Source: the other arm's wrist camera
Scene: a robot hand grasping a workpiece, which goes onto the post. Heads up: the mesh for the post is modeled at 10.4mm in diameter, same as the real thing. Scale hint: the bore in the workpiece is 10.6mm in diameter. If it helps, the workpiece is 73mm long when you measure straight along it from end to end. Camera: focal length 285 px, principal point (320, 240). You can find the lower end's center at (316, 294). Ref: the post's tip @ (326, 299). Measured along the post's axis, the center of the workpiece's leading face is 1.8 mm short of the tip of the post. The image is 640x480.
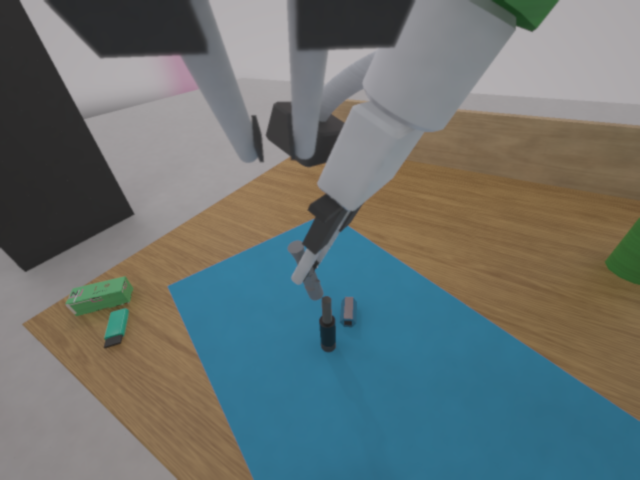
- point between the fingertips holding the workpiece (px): (304, 272)
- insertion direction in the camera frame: [0.04, 0.78, 0.62]

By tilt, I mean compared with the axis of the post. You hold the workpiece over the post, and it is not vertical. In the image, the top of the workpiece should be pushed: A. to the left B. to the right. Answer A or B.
B
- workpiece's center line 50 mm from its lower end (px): (303, 263)

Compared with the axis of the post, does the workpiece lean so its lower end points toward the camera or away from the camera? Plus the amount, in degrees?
away, 6.9 deg

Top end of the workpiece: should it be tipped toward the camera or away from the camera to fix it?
away

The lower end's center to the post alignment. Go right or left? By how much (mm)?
right, 9.9 mm
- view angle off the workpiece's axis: 35.6 deg
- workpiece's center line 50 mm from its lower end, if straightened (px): (313, 257)

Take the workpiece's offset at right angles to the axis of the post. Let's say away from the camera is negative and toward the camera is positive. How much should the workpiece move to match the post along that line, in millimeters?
+6.2 mm

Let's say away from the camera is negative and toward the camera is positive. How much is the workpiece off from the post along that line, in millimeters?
-6.2 mm
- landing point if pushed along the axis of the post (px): (316, 295)
